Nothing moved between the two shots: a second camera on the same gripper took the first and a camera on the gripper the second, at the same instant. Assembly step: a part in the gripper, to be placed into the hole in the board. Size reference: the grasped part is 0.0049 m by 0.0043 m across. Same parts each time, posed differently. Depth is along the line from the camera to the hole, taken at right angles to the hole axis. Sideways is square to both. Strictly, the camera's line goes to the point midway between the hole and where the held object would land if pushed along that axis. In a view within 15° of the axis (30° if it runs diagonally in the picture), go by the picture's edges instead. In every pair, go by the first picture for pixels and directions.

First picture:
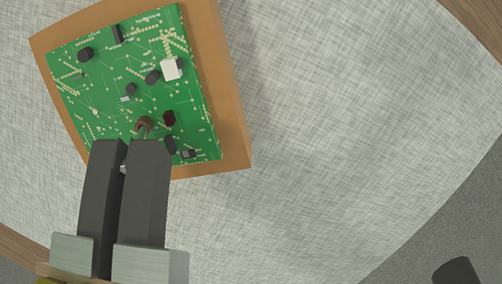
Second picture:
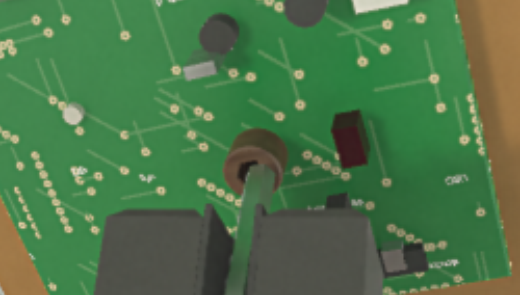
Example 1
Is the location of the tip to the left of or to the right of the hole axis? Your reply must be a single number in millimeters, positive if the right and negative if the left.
1.1
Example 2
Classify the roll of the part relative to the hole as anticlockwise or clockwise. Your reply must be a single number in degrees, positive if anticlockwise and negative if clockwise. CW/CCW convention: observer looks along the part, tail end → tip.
-3
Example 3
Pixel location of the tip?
[144, 129]
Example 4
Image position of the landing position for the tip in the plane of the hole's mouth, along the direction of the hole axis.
[144, 128]
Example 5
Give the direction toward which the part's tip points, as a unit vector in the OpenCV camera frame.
[-0.12, -0.50, 0.86]

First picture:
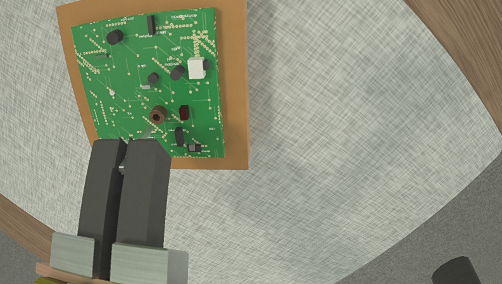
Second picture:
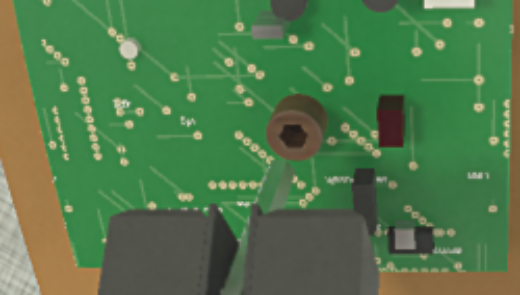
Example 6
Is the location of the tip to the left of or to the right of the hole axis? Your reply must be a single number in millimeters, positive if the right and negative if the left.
0.0
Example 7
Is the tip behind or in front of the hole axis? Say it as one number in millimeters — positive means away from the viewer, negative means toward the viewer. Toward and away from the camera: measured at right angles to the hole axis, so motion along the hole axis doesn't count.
0.0
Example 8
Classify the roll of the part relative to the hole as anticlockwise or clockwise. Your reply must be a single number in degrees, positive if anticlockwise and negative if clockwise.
0
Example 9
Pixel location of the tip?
[149, 127]
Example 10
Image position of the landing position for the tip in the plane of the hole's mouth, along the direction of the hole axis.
[156, 117]
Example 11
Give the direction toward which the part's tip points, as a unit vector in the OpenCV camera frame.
[0.00, -0.53, 0.85]

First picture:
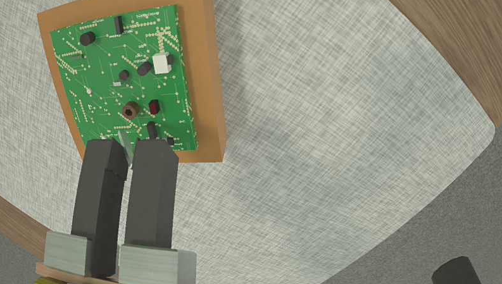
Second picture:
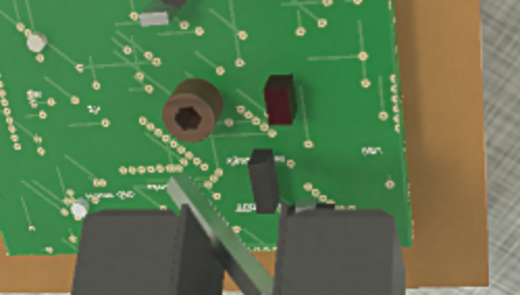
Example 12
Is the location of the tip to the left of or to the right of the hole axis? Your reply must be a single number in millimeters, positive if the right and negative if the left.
4.0
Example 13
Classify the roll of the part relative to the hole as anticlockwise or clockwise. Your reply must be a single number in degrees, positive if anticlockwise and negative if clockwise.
-4
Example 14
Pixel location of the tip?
[121, 132]
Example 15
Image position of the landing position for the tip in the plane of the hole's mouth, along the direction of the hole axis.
[134, 115]
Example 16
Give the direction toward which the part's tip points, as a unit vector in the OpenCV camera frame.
[-0.57, -0.43, 0.70]

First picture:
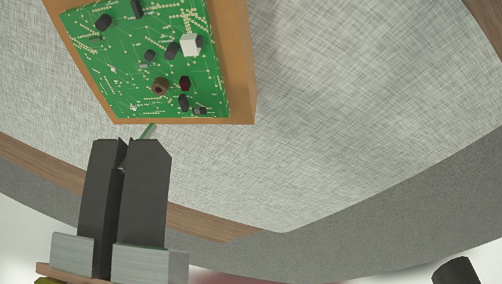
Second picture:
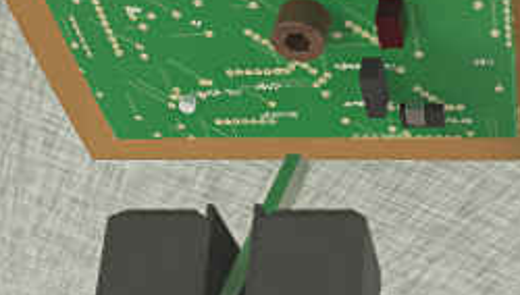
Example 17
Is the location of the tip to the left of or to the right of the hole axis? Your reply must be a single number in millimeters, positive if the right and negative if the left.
5.1
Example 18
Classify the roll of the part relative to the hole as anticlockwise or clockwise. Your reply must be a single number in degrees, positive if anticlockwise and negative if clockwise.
-2
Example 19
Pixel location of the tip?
[153, 125]
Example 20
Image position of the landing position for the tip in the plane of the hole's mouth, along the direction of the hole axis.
[166, 93]
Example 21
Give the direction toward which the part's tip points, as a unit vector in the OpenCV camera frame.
[0.09, -0.57, 0.82]

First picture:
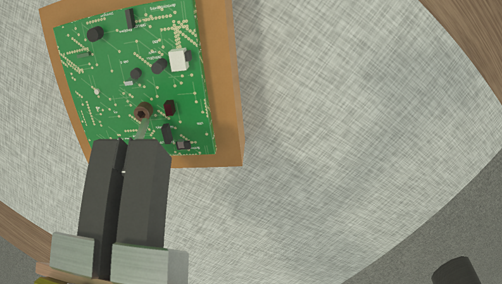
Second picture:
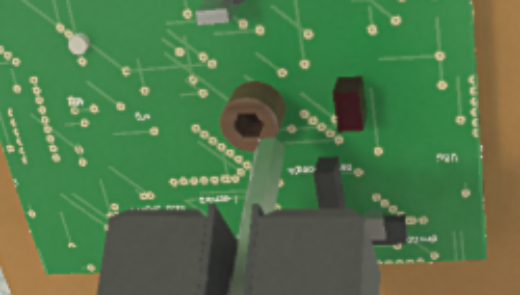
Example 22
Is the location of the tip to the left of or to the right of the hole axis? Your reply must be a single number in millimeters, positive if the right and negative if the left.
4.2
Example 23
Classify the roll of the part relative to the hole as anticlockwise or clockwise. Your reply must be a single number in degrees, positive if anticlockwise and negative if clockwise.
2
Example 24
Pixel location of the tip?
[145, 120]
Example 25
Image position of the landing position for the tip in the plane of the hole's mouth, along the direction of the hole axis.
[148, 116]
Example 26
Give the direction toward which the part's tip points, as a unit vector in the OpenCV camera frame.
[-0.04, -0.68, 0.73]

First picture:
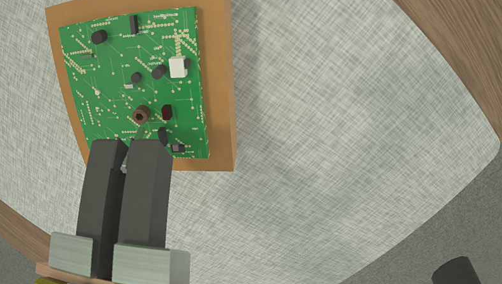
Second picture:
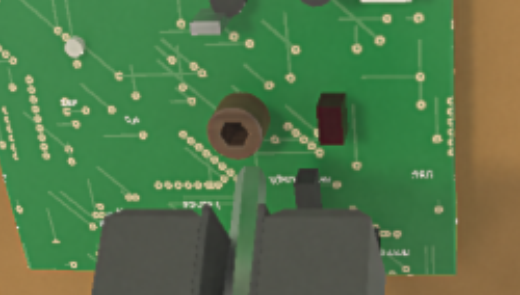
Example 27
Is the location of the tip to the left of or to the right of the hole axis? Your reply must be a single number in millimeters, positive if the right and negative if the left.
5.4
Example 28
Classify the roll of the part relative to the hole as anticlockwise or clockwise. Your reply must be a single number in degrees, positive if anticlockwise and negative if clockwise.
-10
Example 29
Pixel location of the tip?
[141, 129]
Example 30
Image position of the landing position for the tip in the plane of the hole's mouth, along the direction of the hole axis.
[147, 121]
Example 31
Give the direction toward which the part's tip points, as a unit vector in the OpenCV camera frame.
[-0.17, -0.49, 0.85]
